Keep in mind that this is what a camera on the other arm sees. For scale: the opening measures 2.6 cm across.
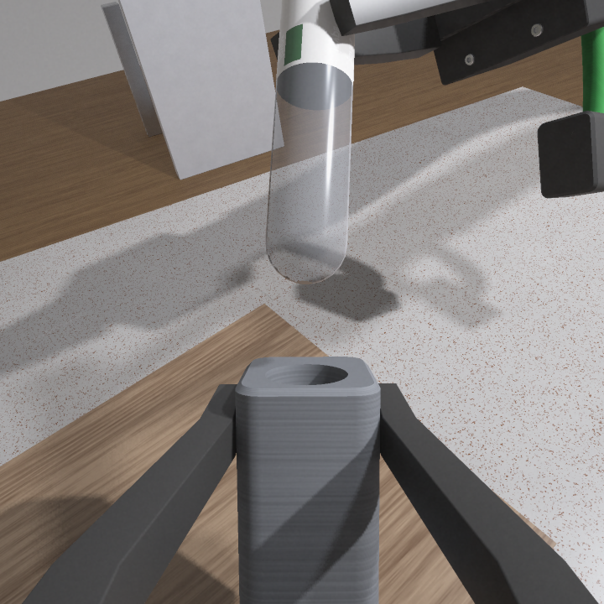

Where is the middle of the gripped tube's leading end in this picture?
[304, 282]

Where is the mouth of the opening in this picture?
[306, 373]

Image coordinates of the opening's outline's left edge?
[265, 374]

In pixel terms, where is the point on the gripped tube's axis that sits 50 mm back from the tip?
[312, 131]

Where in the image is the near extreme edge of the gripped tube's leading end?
[304, 280]

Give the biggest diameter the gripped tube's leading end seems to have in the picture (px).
16 px

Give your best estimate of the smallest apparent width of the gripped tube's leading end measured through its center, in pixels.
4 px

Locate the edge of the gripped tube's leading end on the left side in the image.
[295, 282]

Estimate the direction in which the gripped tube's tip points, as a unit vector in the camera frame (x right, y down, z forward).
[-0.05, 0.98, -0.19]

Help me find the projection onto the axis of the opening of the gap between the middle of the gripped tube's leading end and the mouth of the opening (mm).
29 mm

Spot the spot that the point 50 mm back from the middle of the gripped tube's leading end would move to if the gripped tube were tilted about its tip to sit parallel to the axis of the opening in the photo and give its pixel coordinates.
[303, 112]

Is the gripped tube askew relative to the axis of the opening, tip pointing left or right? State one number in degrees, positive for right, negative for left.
-3

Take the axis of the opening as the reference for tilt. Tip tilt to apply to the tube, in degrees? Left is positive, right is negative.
-3°

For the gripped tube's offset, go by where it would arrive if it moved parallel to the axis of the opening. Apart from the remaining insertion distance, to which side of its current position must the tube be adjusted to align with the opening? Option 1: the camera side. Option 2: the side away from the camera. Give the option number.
2

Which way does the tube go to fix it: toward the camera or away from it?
Away from the camera, 3 mm.

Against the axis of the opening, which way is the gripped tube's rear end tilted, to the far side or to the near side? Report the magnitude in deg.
far side, 16 degrees
